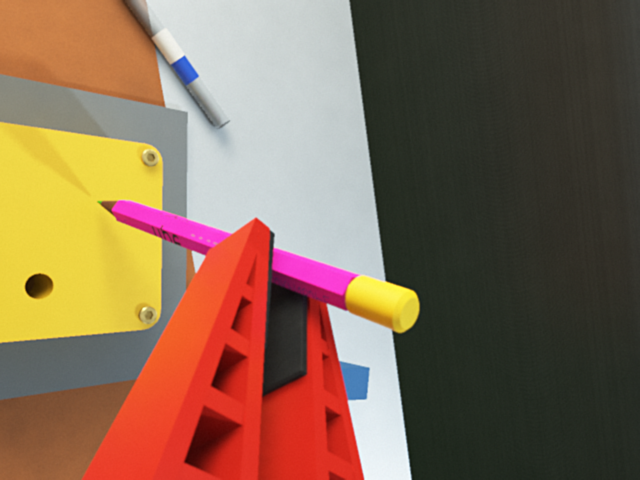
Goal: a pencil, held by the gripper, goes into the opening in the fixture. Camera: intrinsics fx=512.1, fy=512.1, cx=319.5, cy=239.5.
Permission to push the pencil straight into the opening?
No. Swing the pencil's back end 8° left and 13° up in the image, pivoting on its leading end. Move the pencil 17.8 mm left and 29.8 mm down in the image. Then guide it straight in.
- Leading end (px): [98, 201]
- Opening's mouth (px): [39, 286]
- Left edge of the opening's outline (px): [24, 286]
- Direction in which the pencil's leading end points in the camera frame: [-0.72, -0.21, 0.66]
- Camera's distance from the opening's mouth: 19.8 cm
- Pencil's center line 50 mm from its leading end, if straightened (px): [153, 186]
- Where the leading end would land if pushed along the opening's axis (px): [96, 202]
